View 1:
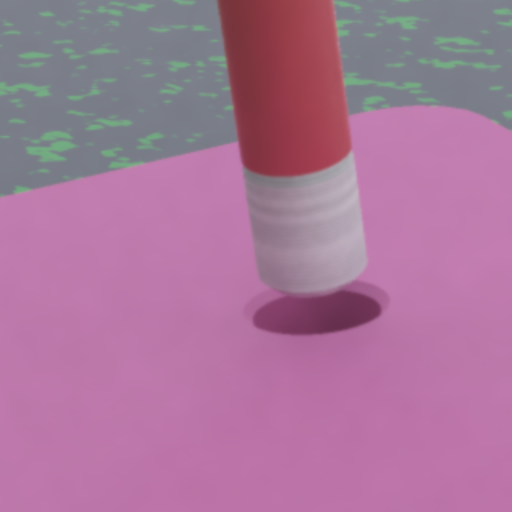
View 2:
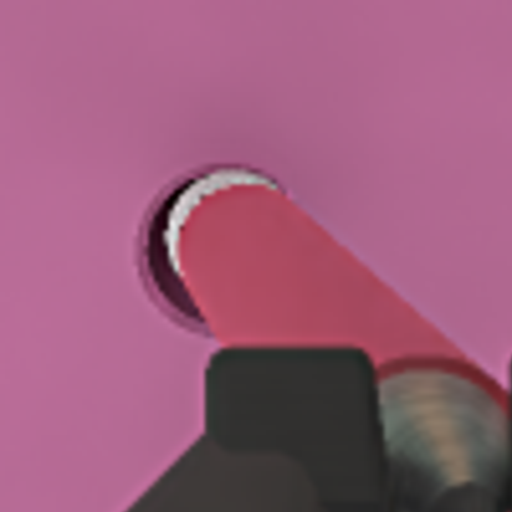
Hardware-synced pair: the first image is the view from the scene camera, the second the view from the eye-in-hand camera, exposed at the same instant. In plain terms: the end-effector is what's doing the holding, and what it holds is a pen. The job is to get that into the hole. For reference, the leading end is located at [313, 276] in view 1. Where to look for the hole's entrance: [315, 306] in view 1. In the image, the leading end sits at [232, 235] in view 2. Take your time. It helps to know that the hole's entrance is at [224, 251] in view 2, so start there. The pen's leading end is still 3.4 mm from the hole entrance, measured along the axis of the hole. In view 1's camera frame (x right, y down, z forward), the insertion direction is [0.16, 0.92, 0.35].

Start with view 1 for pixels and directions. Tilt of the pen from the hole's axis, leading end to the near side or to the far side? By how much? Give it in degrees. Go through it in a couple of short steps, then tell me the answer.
Leading end at [313, 276]
20 mm back along its center line: [283, 59]
If it were straight, that would be at [291, 49]
The difference has a component of 7.9 px to the near side
At about 3.69 px/mm, that's 7.9 / 3.69 = 2.1 mm
Its tail end leans asin(2.1 / 20) = 6° that way, so its leading end points to the far side
Answer: far side, 6°

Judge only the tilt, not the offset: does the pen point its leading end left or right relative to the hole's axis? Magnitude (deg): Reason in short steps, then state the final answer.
Leading end at [313, 276]
20 mm back along its center line: [283, 59]
If it were straight, that would be at [291, 49]
The difference has a component of 9.1 px left
At about 12.62 px/mm, that's 9.1 / 12.62 = 0.7 mm
Its tail end leans asin(0.7 / 20) = 2° that way, so its leading end points right
Answer: right, 2°
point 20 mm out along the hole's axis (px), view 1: [294, 82]
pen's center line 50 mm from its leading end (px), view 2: [302, 320]
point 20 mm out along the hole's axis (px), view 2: [226, 309]
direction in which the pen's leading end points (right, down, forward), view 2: [-0.02, 0.02, 1.00]
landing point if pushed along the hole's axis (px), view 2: [231, 226]
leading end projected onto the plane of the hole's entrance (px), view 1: [317, 314]
